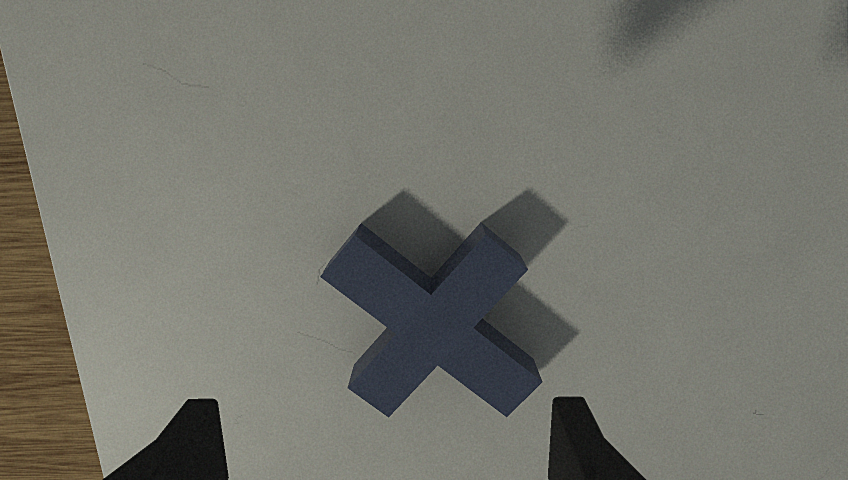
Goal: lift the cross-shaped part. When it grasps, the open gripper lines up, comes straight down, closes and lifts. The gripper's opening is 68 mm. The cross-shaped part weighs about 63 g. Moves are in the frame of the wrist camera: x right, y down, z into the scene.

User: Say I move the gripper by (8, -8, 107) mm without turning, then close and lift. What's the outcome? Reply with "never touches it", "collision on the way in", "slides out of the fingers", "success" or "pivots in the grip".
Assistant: success

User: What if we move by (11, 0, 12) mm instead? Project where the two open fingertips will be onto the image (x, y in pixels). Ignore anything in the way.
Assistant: (290, 418) and (582, 417)

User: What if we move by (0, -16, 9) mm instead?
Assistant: (238, 354) and (539, 352)

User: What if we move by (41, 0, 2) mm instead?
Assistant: (418, 435) and (738, 433)

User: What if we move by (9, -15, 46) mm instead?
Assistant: (315, 330) and (543, 328)
